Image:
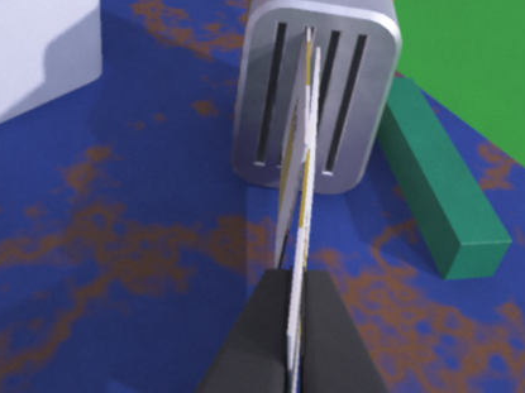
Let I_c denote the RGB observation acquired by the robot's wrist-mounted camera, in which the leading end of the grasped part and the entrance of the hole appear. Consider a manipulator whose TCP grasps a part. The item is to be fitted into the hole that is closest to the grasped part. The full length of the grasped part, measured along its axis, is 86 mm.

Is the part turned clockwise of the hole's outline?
No.
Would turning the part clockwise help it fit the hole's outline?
Yes.
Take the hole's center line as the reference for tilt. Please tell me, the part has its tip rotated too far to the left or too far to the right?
Too far to the right.
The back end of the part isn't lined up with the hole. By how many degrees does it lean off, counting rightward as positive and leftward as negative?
-4°
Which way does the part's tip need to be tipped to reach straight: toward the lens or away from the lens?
Away from the lens, by 5°.
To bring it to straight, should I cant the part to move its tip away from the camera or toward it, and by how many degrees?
Tip away from the camera, 5°
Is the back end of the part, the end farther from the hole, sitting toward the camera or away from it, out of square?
Away from it
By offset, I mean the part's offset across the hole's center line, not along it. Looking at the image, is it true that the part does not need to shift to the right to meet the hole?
No
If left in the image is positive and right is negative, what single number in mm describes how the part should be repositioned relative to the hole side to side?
-1.3 mm
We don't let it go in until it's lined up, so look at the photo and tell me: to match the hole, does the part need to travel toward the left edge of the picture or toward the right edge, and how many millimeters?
Toward the right edge, 1.3 mm
